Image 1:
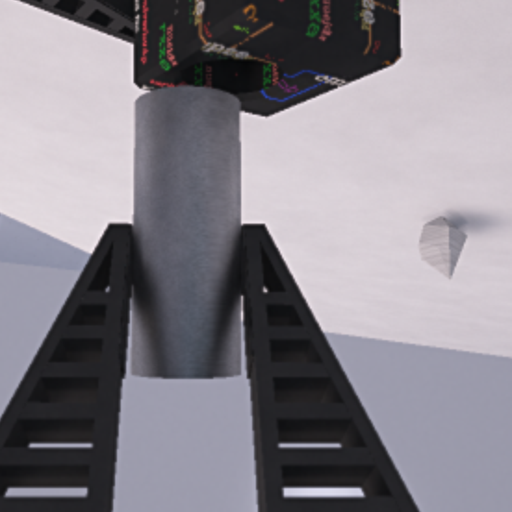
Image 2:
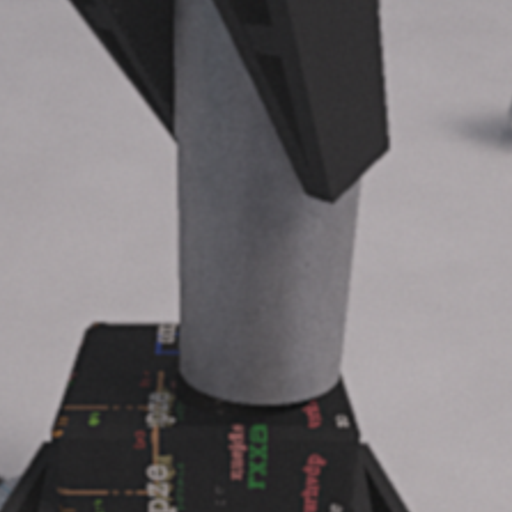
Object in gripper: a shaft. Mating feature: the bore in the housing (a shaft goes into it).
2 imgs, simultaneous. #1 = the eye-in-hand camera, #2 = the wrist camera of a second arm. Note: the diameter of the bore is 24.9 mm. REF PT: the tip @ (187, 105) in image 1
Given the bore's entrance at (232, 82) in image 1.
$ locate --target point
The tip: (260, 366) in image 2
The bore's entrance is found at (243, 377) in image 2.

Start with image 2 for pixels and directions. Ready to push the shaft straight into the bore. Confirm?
No. Shift the shaft 2.6 mm left and 11.3 mm away from the camera. Then guide it straight in.
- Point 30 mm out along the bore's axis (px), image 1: (232, 204)
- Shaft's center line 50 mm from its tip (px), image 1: (186, 320)
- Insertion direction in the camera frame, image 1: [0.00, -1.00, 0.10]
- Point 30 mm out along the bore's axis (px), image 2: (249, 196)
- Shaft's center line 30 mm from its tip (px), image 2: (269, 159)
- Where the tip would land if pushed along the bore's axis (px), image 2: (258, 409)
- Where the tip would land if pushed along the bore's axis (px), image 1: (187, 74)

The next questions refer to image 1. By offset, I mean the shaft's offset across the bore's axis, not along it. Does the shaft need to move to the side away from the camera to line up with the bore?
Yes

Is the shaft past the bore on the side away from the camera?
No
